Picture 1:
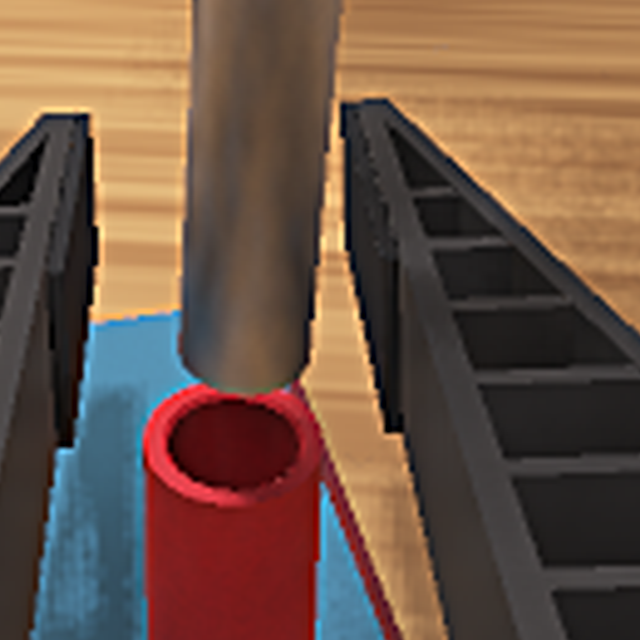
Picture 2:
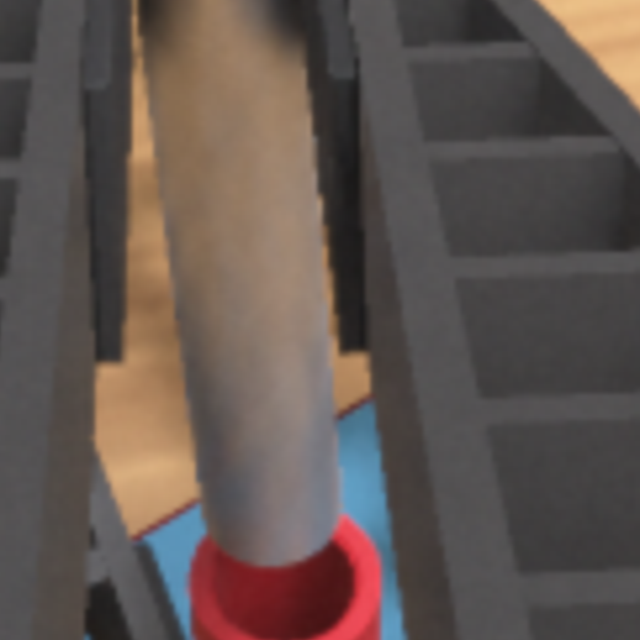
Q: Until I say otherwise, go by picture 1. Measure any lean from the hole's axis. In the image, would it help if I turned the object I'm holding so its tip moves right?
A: Yes
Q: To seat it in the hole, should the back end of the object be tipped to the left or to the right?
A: left
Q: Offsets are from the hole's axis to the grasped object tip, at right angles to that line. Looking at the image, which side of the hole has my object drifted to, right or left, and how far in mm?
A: Right, 0.7 mm
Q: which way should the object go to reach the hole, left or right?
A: left
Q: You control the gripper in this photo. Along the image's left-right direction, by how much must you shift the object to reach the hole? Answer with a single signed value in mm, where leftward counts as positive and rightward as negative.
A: +0.7 mm
